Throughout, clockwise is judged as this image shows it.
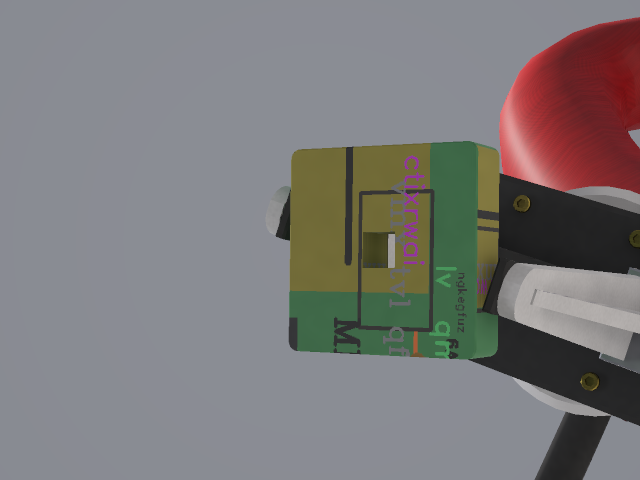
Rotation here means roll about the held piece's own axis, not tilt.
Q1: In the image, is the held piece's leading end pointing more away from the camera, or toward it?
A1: toward
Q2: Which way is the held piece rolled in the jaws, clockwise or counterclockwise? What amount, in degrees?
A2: counterclockwise, 17 degrees
